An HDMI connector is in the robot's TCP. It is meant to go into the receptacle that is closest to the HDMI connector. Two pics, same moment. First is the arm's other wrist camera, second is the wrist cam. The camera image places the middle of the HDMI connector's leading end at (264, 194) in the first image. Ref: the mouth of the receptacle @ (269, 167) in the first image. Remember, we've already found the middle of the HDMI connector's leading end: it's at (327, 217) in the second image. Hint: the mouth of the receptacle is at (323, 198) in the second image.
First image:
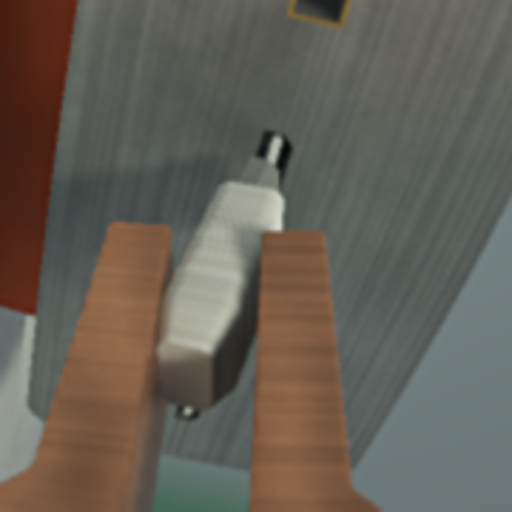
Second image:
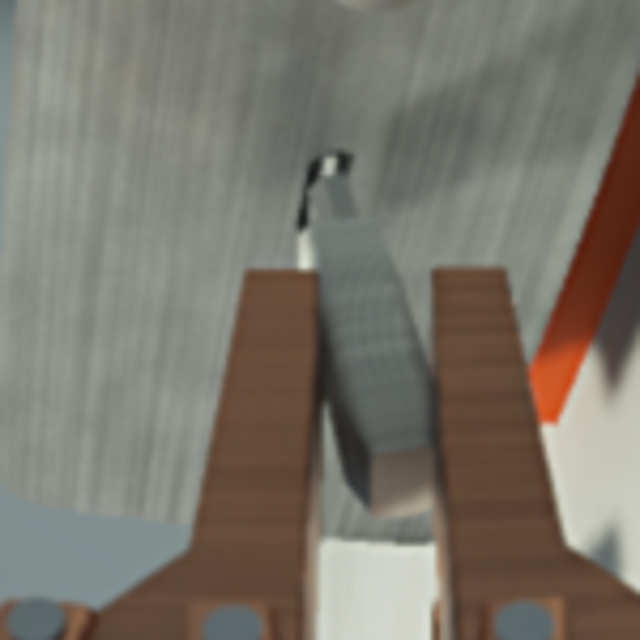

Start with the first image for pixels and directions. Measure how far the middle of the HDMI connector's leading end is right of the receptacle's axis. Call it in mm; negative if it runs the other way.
-0.3

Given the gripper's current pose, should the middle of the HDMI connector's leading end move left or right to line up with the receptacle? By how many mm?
0.3 mm right

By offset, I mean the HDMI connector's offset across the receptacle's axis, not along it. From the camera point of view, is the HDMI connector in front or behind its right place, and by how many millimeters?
Behind, 1.2 mm

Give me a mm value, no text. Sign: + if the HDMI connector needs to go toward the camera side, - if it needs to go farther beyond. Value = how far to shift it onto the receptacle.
1.2

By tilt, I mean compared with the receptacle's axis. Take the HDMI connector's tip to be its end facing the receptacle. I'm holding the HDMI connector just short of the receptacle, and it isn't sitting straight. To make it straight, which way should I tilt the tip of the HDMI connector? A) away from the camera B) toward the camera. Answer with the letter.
B

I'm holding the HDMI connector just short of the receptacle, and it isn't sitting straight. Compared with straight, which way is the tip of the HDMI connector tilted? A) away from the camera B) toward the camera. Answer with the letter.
A

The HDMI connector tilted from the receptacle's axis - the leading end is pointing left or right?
right

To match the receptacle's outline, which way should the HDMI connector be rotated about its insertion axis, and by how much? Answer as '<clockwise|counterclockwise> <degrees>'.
clockwise 12.1

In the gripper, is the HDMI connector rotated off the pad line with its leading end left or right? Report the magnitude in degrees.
11.7° right
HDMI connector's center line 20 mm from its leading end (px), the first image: (230, 276)
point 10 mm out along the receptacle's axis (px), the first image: (264, 209)
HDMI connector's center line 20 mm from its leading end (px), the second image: (361, 339)
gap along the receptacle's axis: 5.3 mm
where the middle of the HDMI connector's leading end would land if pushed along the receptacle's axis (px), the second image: (326, 190)
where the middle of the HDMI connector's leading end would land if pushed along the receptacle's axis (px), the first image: (266, 173)

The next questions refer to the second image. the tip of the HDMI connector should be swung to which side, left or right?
right

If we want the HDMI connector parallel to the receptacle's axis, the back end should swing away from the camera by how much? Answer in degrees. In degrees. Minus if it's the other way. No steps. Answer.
-5.2

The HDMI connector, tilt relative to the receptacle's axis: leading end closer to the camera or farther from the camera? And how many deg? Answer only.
5.2° closer
